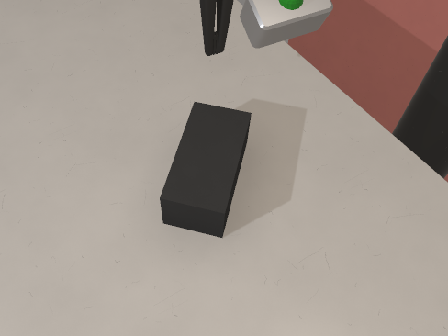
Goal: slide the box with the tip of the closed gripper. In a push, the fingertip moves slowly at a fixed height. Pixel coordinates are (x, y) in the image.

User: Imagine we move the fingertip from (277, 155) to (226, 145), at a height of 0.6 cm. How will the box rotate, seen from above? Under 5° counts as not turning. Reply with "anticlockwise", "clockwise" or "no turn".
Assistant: anticlockwise

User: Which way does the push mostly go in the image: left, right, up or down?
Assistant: left
